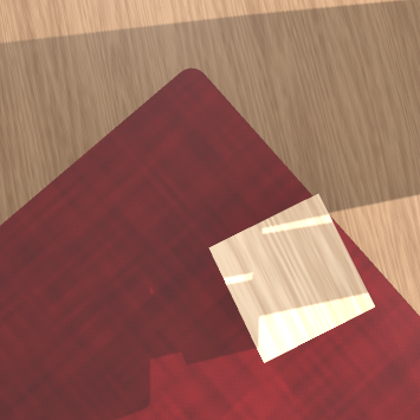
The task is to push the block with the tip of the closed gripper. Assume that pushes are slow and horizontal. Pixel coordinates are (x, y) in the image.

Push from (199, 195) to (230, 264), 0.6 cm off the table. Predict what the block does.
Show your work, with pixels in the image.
In the image, it goes mostly down.
The center of mass is at (292, 273).
The push's line passes left of the center of mass.
Pushing down, left of the center of mass, turns it counterclockwise.
Answer: It slides, and turns counterclockwise by about 30° (seen from above).
